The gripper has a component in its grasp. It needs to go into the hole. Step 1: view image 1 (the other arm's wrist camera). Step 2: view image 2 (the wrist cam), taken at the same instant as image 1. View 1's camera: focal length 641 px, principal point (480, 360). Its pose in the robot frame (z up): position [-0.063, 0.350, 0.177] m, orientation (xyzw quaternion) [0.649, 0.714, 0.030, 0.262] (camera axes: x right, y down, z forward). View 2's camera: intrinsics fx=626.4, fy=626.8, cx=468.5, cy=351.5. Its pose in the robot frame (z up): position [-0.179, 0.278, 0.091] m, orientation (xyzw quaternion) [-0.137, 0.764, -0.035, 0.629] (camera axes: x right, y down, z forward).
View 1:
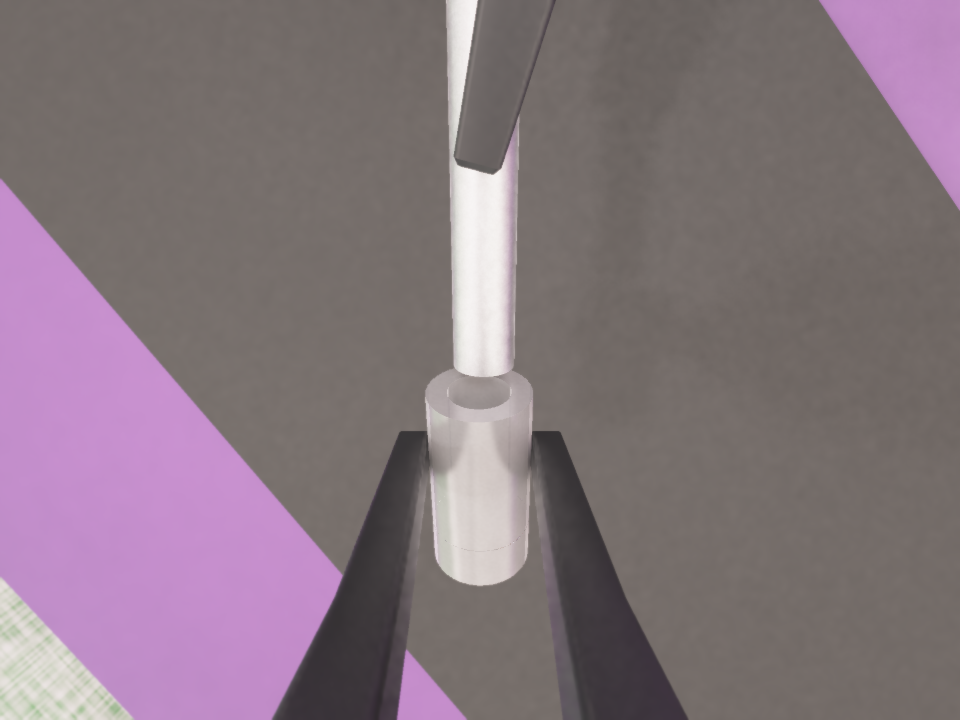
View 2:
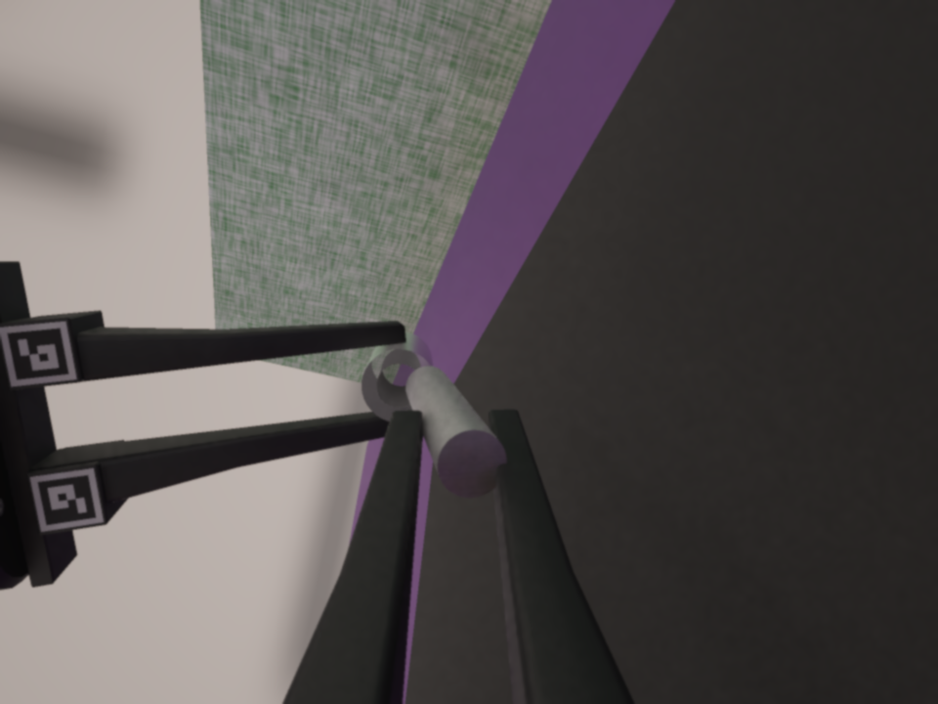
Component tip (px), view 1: (483, 363)
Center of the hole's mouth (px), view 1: (479, 391)
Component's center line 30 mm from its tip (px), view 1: (483, 217)
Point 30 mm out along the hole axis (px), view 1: (477, 244)
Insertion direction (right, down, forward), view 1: [0.01, 0.87, 0.49]
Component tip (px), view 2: (428, 387)
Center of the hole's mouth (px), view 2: (399, 386)
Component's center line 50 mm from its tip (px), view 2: (456, 436)
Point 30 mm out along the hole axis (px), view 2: (395, 411)
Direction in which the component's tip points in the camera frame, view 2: [-0.18, -0.14, 0.97]
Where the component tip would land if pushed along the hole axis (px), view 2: (427, 386)
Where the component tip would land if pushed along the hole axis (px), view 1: (483, 370)
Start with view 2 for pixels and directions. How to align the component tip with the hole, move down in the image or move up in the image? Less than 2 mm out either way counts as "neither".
neither
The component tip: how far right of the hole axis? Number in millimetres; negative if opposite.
8.1
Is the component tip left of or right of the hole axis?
Right
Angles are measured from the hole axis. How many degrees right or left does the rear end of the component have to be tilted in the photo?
5° left.
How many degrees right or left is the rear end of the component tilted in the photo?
5° right.
